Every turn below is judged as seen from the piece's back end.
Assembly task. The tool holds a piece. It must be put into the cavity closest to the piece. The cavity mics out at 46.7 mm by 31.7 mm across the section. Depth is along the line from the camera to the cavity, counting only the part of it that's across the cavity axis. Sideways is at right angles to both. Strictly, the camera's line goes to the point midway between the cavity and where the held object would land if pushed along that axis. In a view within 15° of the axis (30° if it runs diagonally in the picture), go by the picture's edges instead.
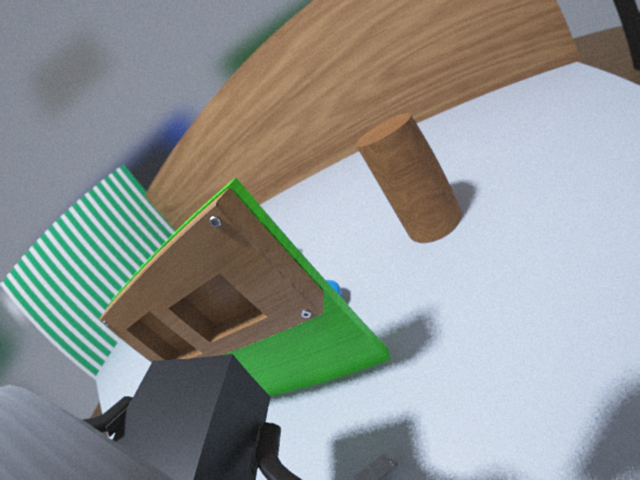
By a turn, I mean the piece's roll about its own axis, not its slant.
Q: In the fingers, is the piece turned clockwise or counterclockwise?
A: counterclockwise
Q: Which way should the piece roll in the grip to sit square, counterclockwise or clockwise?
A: clockwise
